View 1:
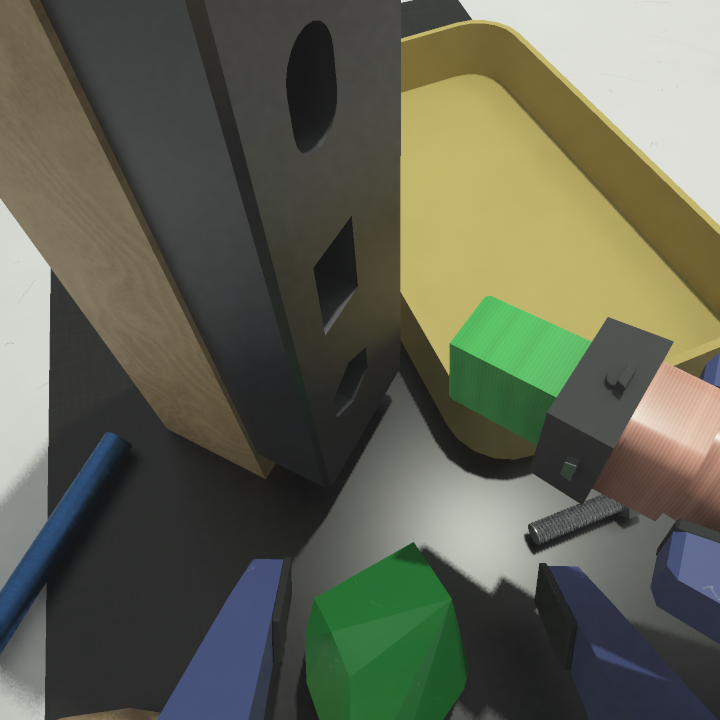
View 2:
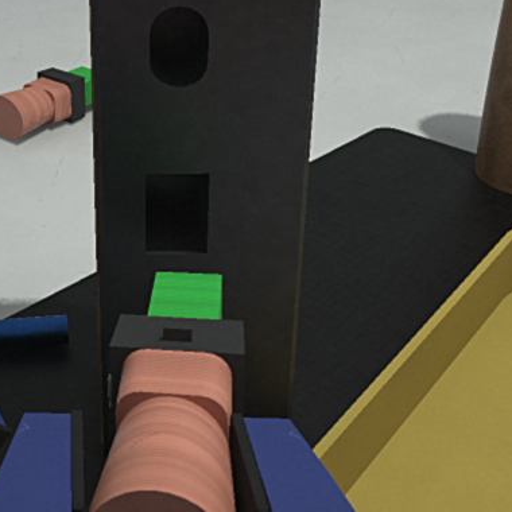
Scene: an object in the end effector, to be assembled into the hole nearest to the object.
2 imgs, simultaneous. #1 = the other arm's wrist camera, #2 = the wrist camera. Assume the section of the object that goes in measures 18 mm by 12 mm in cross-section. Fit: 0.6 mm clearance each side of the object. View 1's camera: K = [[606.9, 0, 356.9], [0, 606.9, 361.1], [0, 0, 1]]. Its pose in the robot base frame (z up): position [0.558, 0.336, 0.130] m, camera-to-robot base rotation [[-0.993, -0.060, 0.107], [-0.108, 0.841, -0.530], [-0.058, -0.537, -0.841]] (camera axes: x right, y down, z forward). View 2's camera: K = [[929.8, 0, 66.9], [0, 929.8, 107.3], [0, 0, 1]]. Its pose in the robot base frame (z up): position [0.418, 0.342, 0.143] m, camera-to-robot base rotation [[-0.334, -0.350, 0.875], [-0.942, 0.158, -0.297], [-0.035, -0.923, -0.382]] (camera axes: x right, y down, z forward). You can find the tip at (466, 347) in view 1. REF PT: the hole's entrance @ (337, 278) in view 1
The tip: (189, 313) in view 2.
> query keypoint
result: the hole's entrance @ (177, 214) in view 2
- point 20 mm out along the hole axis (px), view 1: (439, 316)
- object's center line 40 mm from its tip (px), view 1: (694, 462)
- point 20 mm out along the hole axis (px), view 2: (183, 265)
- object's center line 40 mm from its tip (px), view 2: (171, 456)
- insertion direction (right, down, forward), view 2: [0.04, -0.38, 0.92]
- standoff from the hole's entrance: 25.3 mm
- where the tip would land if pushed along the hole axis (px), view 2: (180, 243)
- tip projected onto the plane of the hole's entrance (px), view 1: (343, 299)
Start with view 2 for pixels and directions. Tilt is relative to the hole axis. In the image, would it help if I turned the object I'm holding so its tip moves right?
No
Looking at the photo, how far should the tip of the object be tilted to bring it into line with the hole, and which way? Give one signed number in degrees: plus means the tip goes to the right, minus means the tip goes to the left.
-8°
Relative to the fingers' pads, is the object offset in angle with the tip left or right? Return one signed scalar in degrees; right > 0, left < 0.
+11
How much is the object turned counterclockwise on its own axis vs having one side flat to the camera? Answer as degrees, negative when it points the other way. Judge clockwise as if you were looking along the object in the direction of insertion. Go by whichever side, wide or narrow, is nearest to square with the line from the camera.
+7
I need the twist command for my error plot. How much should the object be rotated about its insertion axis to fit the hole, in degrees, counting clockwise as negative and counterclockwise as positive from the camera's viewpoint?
-2°
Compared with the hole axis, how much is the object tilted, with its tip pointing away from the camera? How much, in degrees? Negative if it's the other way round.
+4
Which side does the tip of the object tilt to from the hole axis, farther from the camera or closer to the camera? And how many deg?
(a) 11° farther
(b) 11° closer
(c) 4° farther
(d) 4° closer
c
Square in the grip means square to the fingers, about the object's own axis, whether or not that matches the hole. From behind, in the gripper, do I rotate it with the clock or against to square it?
with
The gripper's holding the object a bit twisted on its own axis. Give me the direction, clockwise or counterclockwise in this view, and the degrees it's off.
Counterclockwise, 5°
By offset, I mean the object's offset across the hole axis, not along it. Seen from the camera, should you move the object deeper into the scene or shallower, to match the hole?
Shallower
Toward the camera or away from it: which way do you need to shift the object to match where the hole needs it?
Toward
